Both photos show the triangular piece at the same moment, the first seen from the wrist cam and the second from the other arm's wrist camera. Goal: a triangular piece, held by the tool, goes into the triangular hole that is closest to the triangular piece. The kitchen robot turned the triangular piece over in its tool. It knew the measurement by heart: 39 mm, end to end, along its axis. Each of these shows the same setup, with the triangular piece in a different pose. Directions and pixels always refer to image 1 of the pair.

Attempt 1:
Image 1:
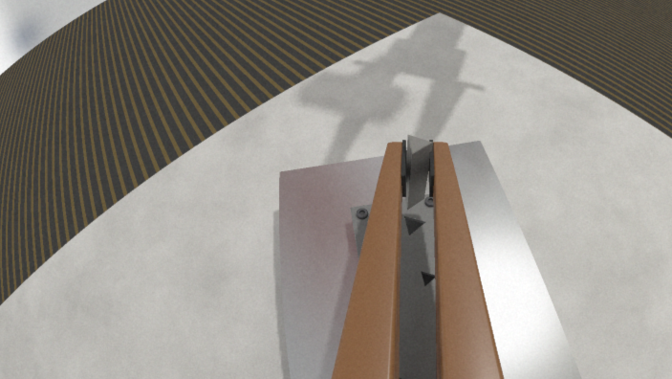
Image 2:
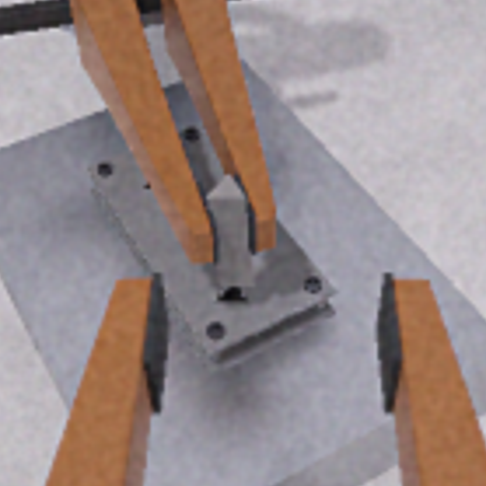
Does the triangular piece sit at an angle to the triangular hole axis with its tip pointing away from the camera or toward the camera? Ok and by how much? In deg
0°

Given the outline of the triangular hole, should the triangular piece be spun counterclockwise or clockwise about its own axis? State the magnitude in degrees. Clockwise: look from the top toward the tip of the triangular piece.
Counterclockwise, 4°

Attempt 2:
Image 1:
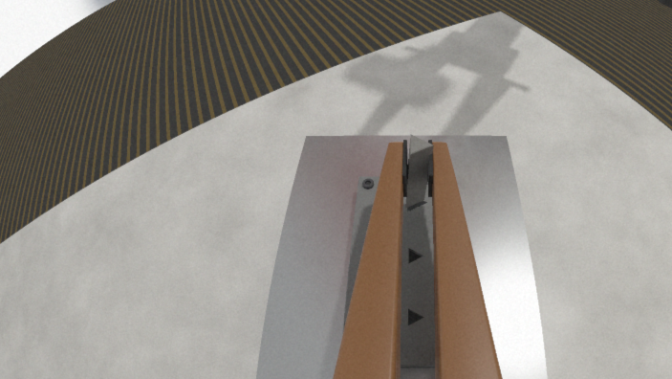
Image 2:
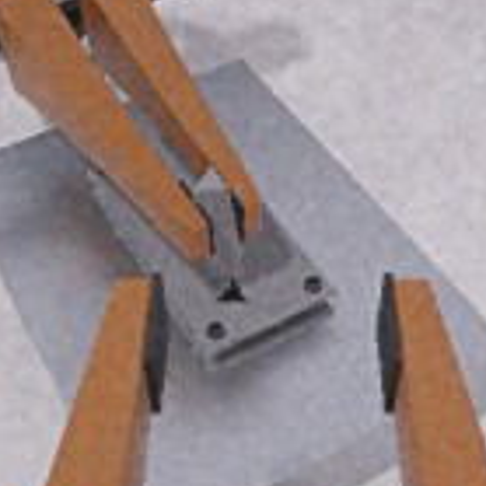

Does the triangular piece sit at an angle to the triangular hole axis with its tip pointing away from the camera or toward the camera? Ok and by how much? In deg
Away, 1°

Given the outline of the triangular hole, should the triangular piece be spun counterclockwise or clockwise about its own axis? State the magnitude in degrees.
0°

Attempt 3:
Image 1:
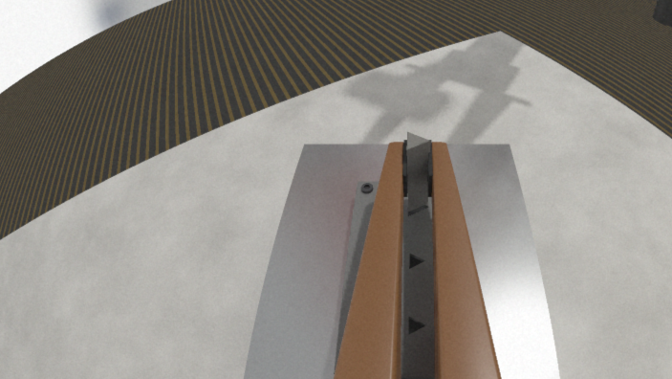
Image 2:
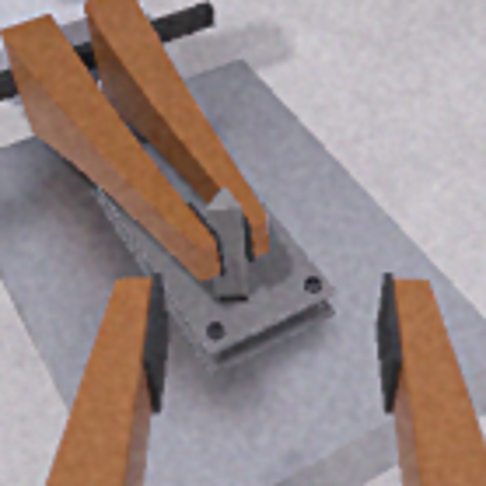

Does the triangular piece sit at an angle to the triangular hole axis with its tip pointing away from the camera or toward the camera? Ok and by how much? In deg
0°

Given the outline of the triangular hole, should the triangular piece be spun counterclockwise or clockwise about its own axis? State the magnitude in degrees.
0°

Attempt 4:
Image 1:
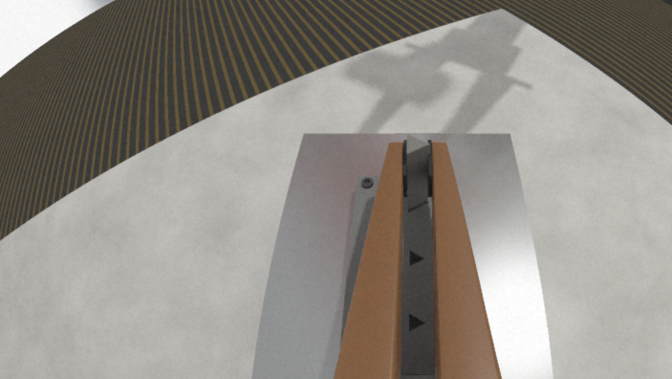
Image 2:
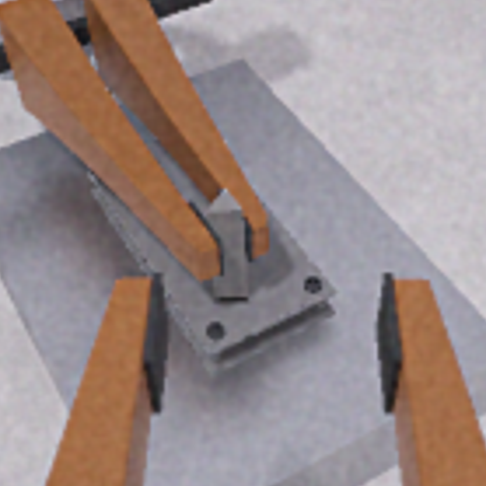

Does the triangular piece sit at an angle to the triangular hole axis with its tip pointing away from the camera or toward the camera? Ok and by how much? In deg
0°

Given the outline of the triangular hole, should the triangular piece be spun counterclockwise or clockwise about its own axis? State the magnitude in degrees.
0°

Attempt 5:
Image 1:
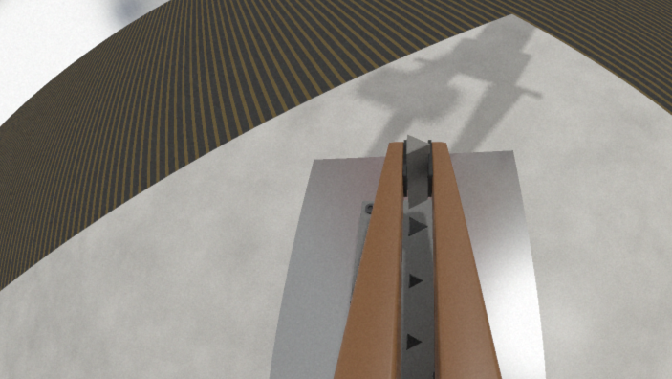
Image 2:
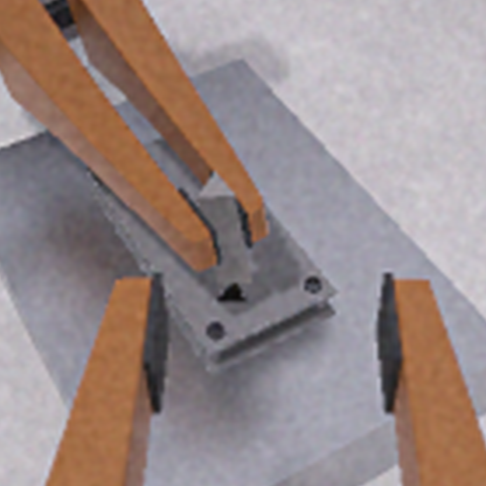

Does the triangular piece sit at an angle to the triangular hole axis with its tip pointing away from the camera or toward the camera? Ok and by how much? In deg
Away, 1°

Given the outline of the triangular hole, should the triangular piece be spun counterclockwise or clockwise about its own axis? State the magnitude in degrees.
Clockwise, 1°
